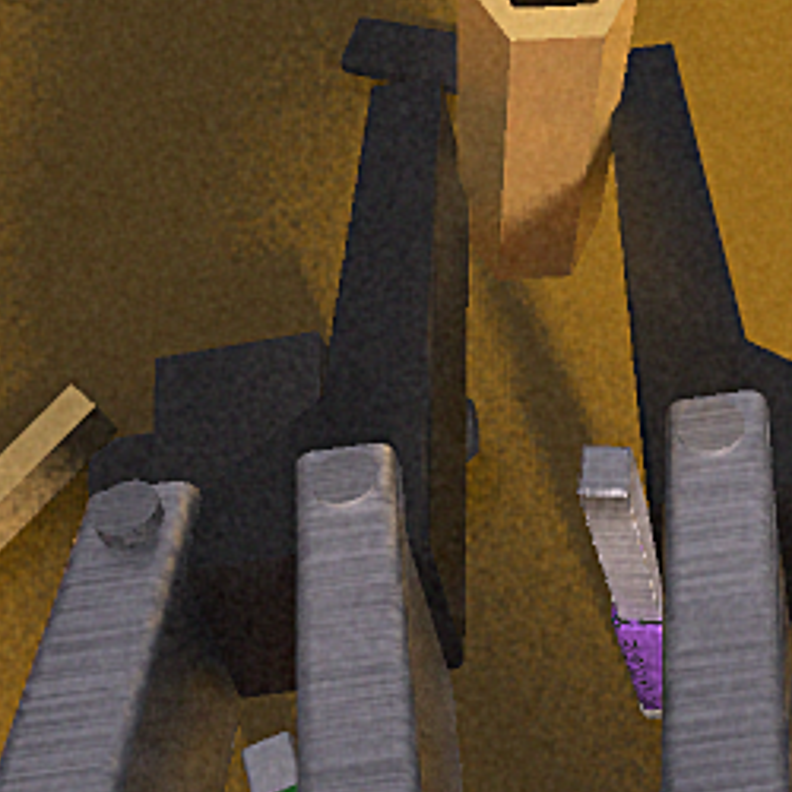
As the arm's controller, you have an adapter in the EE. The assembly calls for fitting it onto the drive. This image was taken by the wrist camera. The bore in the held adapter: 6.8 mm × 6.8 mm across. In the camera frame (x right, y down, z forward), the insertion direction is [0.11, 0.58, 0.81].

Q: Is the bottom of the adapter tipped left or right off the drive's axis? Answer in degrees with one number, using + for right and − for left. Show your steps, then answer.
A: Bottom at (529, 221)
30 mm back along its center line: (541, 75)
If it were straight, that would be at (478, 49)
The difference has a component of 53.0 px right
At about 11.88 px/mm, that's 53.0 / 11.88 = 4.5 mm
Its top leans asin(4.5 / 30) = 9° that way, so its bottom points left
Final answer: -9
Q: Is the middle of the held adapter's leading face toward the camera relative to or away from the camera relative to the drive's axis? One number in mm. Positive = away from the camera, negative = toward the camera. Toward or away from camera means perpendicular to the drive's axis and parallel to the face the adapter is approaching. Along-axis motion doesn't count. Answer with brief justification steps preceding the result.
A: Bottom at (529, 221), drive at (604, 468)
Gap along the axis ≈ 54.8 mm
Pushed straight on, it lands at (593, 438)
Its miss has a component of 32.2 px away from the camera
Scale that way ≈ 7.71 px/mm
Offset = 32.2 / 7.71 = 4.2 mm
Final answer: 4.2
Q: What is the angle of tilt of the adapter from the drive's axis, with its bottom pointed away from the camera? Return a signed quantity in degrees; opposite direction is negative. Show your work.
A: Bottom at (529, 221)
30 mm back along its center line: (541, 75)
If it were straight, that would be at (478, 49)
The difference has a component of 39.2 px toward the camera
At about 9.65 px/mm, that's 39.2 / 9.65 = 4.1 mm
Its top leans asin(4.1 / 30) = 8° that way, so its bottom points away from the camera
Final answer: 8
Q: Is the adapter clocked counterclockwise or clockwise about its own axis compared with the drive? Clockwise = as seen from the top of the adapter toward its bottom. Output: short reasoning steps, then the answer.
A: Across its bottom, its midline runs from (462, 226) to (595, 217)
Matched to the drive, that would run from (462, 214) to (595, 228)
So it's rolled about 11° counterclockwise
Final answer: counterclockwise
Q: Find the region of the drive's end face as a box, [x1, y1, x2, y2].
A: [580, 447, 627, 490]
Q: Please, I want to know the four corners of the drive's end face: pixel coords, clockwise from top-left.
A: (584, 447), (627, 448), (624, 490), (580, 488)
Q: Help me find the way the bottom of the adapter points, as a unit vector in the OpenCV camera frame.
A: [-0.08, 0.51, 0.86]
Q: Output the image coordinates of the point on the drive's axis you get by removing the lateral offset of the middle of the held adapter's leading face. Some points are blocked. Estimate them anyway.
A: (542, 256)
